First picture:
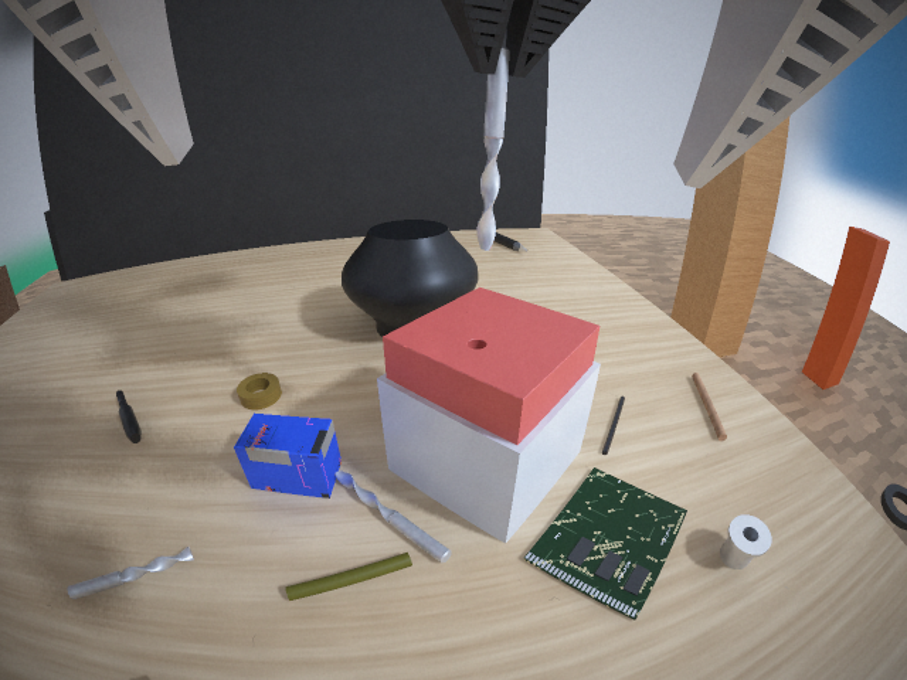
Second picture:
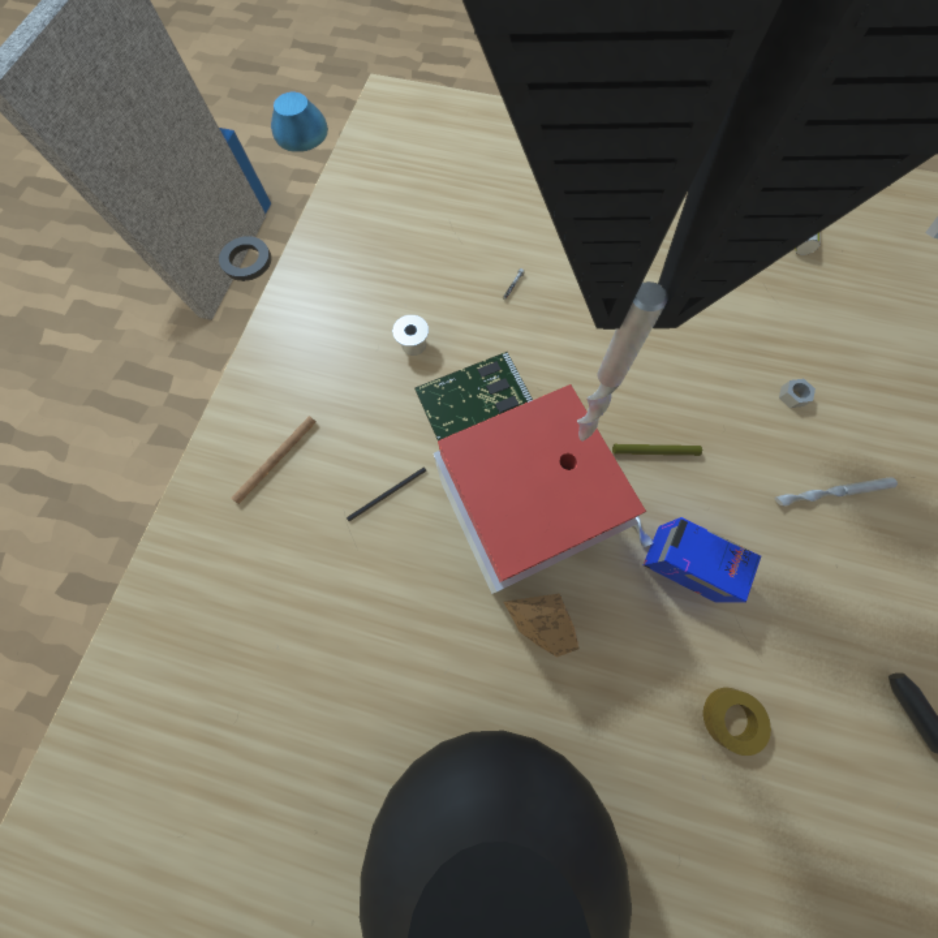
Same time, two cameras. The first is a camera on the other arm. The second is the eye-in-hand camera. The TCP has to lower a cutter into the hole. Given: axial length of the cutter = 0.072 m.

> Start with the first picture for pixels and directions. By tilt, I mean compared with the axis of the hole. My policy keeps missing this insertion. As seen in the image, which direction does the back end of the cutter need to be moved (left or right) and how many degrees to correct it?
Left, 3 degrees

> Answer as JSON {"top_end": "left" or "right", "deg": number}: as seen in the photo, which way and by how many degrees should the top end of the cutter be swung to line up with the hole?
{"top_end": "left", "deg": 3}

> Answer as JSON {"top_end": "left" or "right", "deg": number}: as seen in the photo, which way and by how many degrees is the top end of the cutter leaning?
{"top_end": "right", "deg": 3}

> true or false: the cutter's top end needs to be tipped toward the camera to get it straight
true

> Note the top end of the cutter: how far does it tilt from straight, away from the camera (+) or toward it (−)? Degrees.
2°

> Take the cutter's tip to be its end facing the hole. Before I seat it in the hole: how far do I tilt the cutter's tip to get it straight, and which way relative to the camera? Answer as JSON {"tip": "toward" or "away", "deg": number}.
{"tip": "away", "deg": 2}

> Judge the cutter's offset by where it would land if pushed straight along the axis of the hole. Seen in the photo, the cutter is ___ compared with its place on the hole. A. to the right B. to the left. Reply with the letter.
A

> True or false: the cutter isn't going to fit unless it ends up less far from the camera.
True

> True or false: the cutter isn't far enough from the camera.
False
